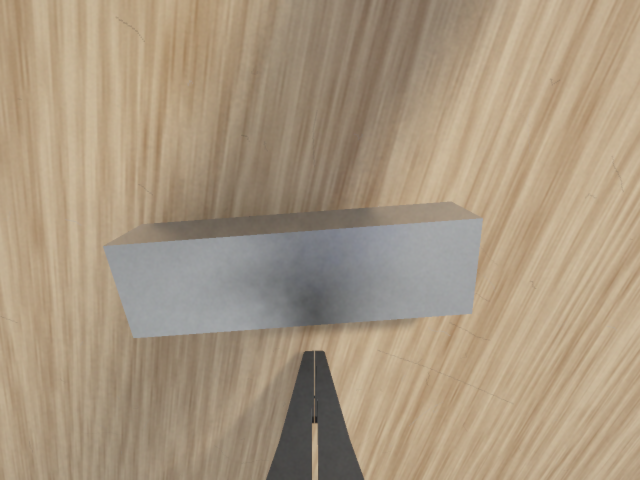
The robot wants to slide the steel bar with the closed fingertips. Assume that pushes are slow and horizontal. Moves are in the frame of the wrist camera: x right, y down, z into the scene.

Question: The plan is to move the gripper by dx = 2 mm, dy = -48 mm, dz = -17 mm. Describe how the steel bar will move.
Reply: It slides, and turns counterclockwise by about 10° (seen from above).
